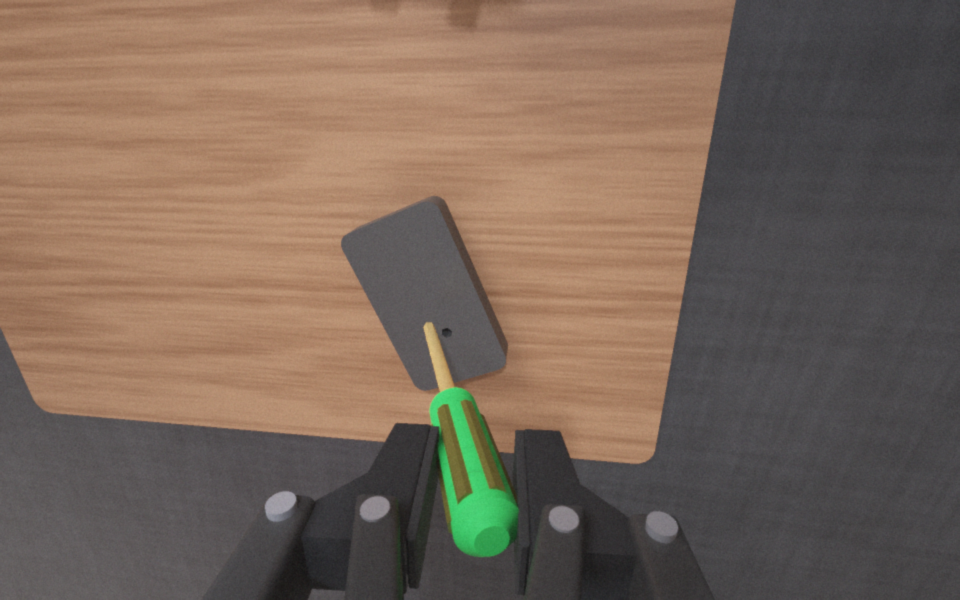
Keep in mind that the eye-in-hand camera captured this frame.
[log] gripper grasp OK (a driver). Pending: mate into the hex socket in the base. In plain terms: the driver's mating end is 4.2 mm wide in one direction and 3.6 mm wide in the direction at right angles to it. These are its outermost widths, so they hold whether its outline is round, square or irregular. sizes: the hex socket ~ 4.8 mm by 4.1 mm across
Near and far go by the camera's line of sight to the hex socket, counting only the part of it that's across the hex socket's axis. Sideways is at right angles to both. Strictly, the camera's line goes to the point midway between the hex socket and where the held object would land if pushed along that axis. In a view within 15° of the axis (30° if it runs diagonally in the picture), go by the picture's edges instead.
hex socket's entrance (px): (446, 332)
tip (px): (429, 326)
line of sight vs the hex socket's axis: 29 degrees
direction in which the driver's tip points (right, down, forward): [-0.21, -0.27, 0.94]
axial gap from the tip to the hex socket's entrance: 12.7 mm
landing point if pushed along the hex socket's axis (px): (436, 312)

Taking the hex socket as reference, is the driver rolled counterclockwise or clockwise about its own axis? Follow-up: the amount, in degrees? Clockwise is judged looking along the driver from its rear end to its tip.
clockwise, 24 degrees

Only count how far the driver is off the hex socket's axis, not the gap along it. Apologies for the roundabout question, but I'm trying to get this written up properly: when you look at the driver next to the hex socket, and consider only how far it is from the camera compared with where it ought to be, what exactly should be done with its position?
Move it farther from the camera

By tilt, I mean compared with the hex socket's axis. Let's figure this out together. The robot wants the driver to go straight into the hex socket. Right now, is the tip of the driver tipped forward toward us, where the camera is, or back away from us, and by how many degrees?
Back away from us, 15 degrees.

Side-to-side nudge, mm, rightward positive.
7.4 mm

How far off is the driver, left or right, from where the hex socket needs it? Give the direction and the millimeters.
7.4 mm left

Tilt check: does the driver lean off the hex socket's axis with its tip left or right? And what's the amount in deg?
left, 14 degrees
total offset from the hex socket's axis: 9.6 mm
